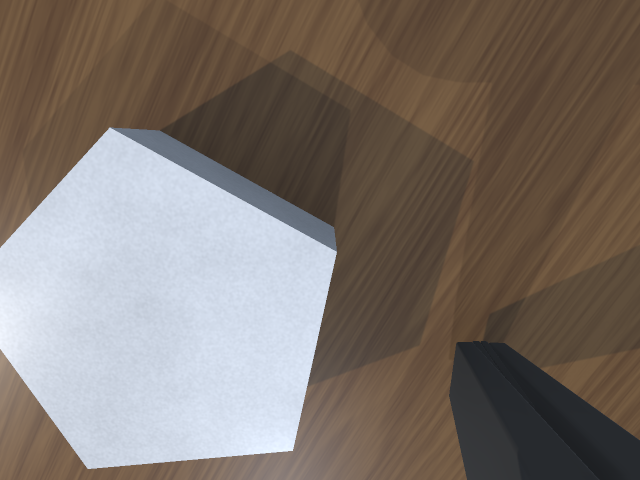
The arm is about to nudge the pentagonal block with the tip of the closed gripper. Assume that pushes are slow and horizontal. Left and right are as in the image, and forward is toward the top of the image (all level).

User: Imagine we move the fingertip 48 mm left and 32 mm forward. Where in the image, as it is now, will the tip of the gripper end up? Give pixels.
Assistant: [290, 250]

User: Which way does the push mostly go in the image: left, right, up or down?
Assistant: left

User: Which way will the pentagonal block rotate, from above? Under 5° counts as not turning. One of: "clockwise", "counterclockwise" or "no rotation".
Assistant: counterclockwise

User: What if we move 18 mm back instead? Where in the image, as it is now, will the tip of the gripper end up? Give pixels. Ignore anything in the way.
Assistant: [468, 427]
